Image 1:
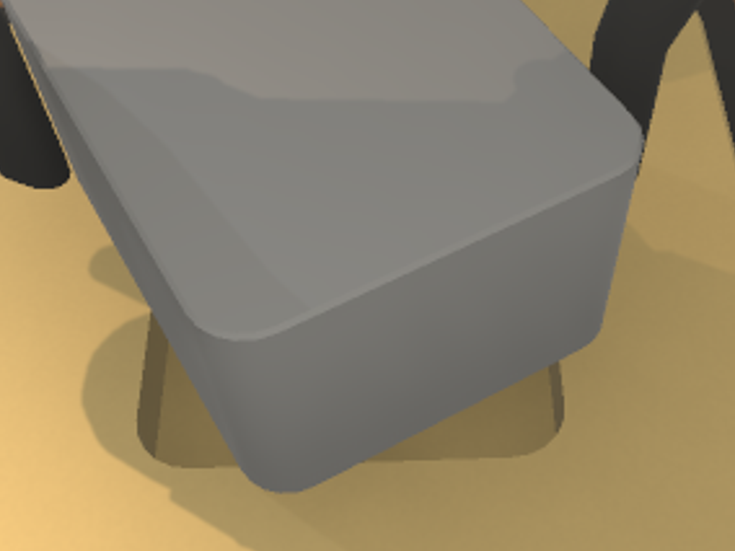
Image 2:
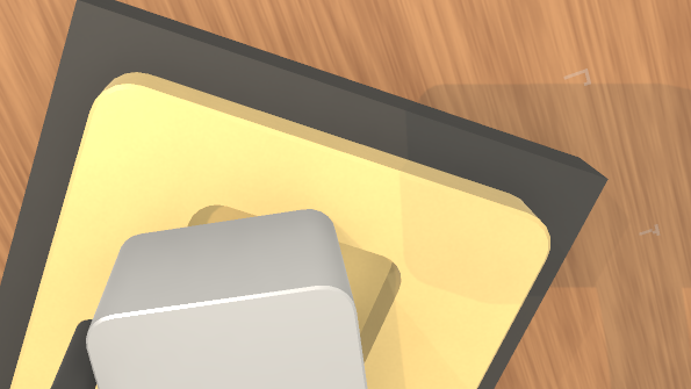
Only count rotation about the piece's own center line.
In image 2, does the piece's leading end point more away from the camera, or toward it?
away
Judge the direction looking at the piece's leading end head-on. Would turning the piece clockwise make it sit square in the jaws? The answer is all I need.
no
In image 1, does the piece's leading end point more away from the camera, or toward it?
away
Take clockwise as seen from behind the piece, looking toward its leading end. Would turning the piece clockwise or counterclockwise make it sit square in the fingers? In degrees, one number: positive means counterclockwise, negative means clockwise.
-31
